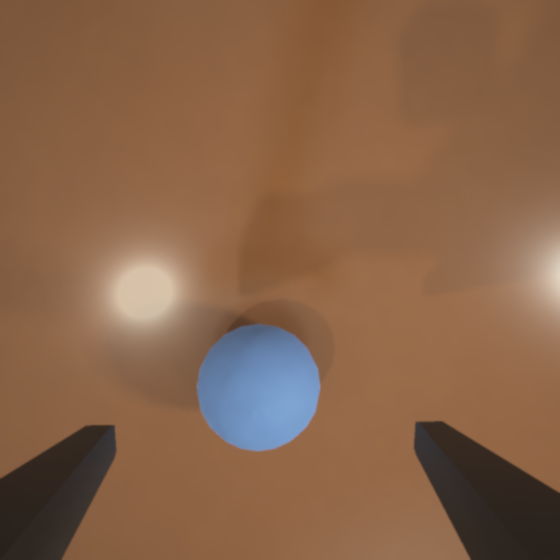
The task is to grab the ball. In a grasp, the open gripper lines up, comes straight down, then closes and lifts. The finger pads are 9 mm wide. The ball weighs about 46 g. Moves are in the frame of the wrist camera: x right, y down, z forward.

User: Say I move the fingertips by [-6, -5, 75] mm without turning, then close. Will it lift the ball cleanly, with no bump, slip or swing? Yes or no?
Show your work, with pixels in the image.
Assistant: Open fingertips: [169, 362] and [347, 361]
Their height above the table: 23 mm
Way in: clear.
The fingers overlap it by 29 mm from their tips.
Width at the pads: 51 mm
Once gripped, the pads press on it about 10° from head-on.
Weight: about 46 g
Center of mass: [259, 385], 9 mm horizontally from the middle of where it's gripped
The pads can hold that.
Answer: Yes
